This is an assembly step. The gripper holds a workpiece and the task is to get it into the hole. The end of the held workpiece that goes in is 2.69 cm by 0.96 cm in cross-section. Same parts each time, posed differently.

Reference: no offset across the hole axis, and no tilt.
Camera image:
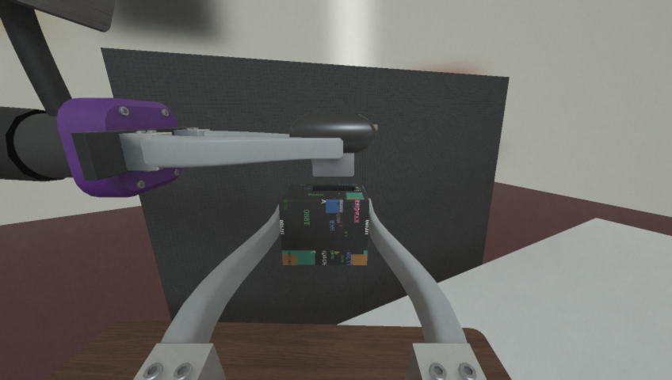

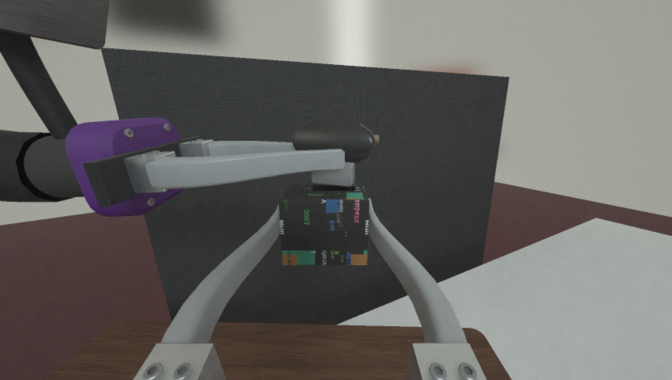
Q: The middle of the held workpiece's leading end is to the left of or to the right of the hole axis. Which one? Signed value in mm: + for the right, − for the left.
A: -0.1
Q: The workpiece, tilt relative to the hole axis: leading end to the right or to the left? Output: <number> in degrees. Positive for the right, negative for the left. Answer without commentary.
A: -3
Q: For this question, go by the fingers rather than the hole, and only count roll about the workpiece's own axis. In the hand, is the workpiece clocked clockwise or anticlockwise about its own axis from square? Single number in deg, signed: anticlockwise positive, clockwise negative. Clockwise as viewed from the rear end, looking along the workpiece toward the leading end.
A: -15
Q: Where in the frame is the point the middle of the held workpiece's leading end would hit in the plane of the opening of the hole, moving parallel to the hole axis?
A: (333, 188)

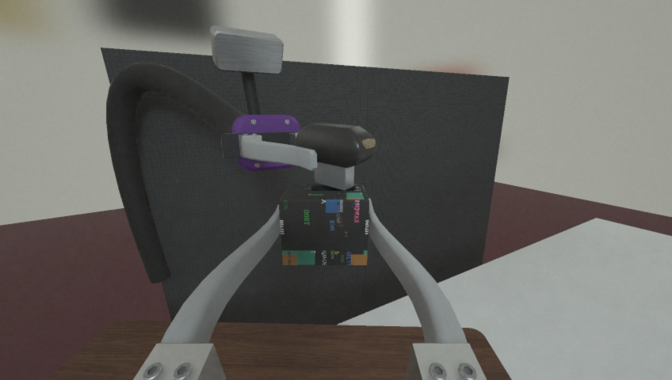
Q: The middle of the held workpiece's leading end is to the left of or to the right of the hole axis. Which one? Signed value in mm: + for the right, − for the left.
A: 0.3
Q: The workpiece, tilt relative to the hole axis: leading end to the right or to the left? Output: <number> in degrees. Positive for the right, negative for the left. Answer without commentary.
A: 0
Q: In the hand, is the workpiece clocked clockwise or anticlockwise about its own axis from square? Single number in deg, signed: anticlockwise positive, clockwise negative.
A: 19
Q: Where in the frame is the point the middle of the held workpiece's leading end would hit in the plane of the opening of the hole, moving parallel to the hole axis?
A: (333, 188)

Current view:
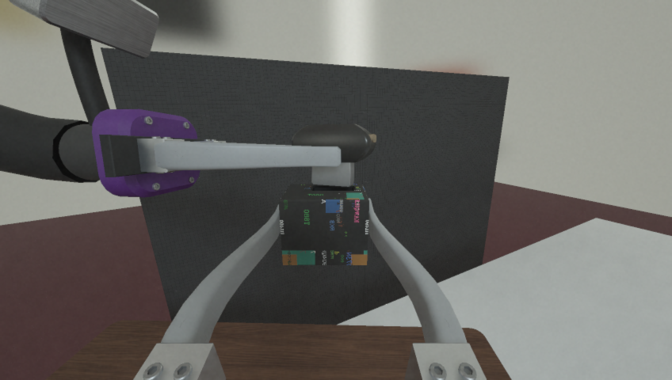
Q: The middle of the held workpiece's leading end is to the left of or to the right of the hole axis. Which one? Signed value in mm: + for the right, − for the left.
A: -0.2
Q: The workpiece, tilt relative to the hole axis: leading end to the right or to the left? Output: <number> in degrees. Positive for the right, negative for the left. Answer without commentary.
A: -1
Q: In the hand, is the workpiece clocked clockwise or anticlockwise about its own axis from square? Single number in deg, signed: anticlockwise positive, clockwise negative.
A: -14
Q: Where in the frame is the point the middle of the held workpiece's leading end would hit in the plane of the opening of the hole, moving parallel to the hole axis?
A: (332, 188)

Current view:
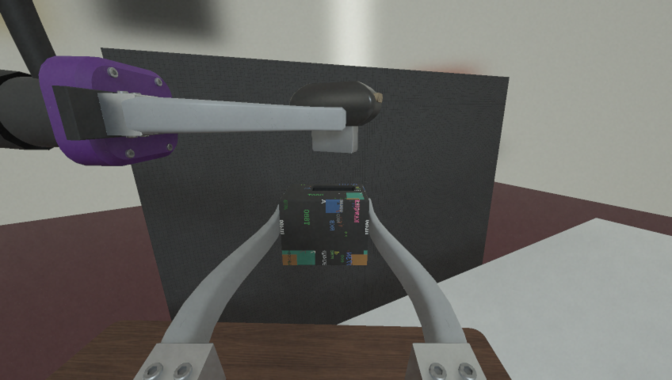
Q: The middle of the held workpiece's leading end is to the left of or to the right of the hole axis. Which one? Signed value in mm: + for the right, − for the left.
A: 1.1
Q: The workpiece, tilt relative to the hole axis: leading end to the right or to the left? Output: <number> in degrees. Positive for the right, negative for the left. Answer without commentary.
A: 0
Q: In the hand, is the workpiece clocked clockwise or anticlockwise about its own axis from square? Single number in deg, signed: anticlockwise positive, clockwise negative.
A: -24
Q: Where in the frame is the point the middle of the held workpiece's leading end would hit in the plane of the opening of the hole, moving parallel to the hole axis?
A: (334, 190)

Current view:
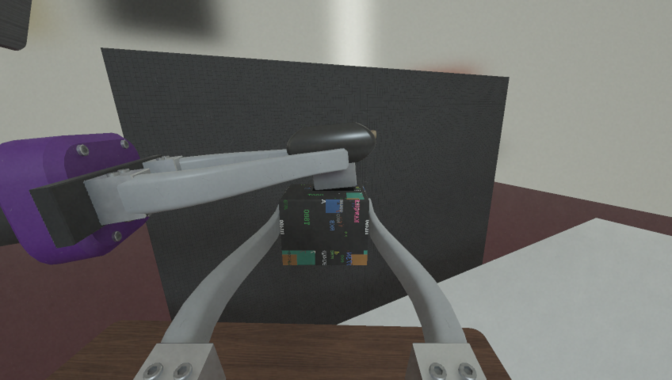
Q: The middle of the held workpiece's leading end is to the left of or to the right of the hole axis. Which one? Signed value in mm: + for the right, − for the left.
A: 1.6
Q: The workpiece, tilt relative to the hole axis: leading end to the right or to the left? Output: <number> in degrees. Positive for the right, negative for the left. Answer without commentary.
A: 6
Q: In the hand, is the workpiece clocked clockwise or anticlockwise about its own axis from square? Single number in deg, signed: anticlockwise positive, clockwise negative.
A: -15
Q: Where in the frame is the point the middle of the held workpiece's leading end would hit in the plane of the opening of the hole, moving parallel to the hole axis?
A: (335, 190)

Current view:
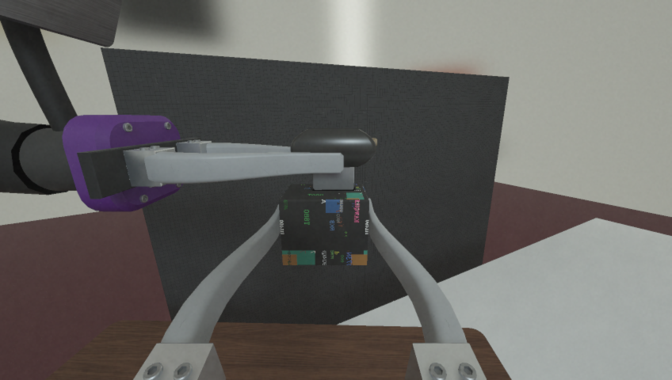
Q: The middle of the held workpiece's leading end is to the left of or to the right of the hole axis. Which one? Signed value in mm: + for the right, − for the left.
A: 0.3
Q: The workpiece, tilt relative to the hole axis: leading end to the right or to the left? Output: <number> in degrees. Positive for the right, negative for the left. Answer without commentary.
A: 0
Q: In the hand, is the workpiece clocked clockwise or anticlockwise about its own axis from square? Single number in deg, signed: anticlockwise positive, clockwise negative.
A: 0
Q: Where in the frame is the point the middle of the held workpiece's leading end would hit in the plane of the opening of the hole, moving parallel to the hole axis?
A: (333, 188)

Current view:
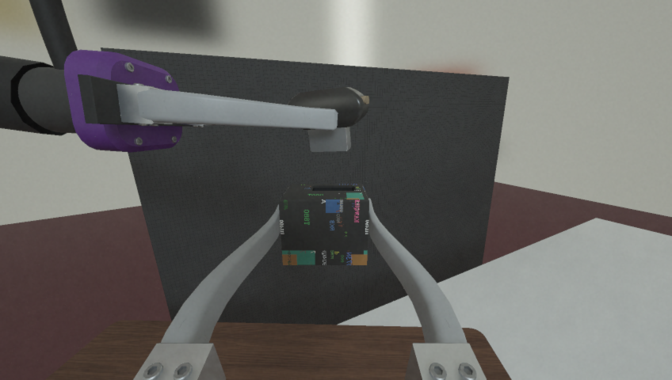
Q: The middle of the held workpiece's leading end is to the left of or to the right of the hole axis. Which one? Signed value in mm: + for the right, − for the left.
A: -1.4
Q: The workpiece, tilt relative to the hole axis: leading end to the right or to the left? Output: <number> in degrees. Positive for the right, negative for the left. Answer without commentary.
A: 5
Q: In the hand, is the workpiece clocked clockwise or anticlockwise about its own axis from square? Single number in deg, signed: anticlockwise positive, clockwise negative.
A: -20
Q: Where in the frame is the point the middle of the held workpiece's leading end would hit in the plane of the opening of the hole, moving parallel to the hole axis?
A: (331, 184)
